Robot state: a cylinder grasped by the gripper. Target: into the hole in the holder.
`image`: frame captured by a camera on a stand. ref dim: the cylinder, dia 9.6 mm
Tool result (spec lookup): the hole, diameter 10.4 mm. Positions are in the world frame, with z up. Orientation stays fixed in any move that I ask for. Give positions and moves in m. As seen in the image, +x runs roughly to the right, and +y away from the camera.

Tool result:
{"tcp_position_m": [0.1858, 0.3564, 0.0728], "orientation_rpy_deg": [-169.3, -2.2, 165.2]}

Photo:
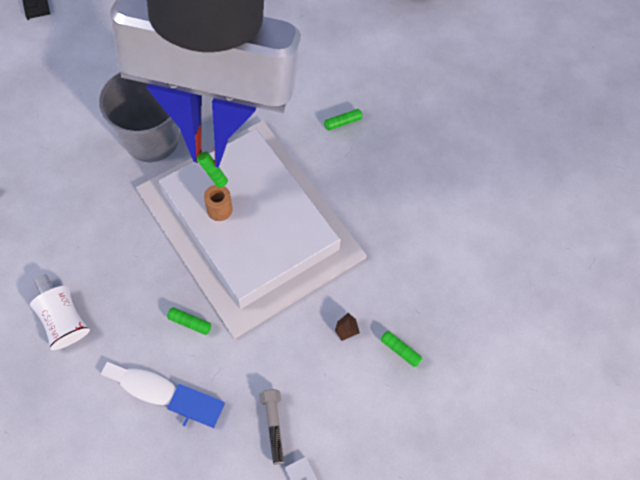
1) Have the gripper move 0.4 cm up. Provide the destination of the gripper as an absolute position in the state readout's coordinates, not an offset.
[0.1858, 0.3564, 0.0768]
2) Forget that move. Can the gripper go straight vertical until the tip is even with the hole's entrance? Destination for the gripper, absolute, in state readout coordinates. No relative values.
[0.1858, 0.3564, 0.0651]
